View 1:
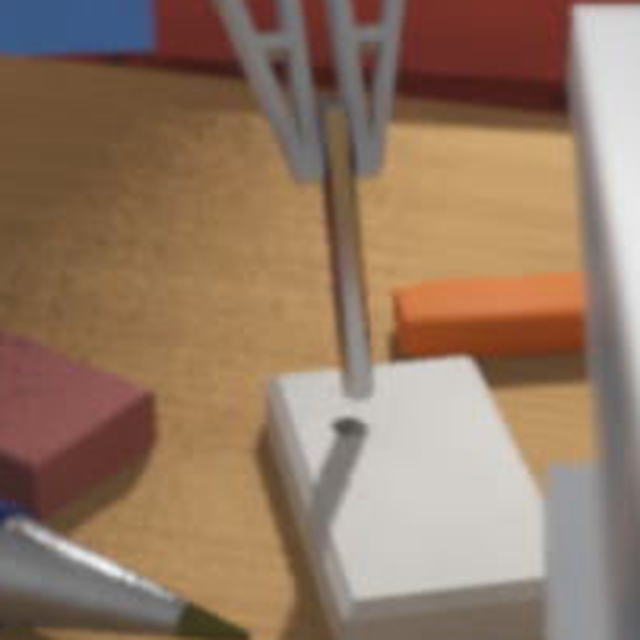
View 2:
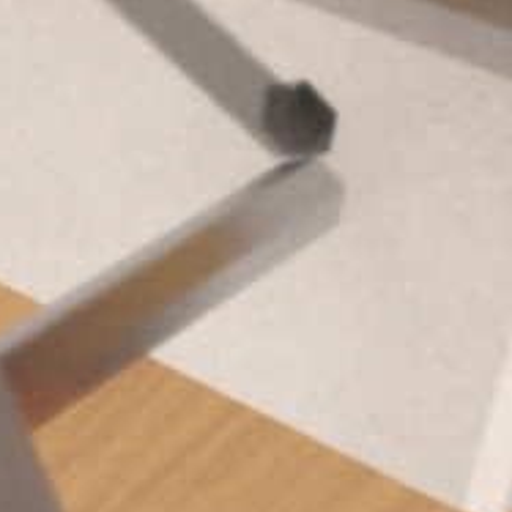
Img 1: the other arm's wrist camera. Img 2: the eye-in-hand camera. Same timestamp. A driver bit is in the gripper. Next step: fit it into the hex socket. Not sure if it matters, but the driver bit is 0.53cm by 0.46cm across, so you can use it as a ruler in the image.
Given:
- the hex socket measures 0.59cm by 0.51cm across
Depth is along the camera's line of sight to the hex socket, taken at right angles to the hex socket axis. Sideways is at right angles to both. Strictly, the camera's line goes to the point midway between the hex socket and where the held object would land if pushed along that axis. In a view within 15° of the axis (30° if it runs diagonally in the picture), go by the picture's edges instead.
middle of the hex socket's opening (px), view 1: (347, 426)
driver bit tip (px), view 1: (358, 394)
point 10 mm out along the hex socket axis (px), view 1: (348, 370)
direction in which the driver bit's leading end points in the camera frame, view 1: [0.08, 0.90, 0.43]
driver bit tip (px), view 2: (312, 191)
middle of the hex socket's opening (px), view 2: (298, 119)
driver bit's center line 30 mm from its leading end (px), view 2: (43, 364)
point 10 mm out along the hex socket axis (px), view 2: (216, 179)
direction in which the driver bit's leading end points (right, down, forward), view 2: [0.68, -0.33, 0.66]
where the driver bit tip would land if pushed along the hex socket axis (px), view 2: (338, 171)
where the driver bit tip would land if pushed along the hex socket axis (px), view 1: (358, 413)
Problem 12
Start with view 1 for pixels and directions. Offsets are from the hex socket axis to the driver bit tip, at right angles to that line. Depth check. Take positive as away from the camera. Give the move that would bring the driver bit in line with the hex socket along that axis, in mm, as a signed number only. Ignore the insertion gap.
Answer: -4
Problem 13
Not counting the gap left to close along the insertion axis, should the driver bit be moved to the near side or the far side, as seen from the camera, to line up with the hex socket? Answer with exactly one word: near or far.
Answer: near
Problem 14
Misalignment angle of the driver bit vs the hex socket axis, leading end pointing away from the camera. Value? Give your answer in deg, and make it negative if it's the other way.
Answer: 1
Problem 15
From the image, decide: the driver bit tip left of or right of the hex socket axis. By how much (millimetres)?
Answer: right, 2 mm
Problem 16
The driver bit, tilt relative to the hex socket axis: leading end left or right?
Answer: right
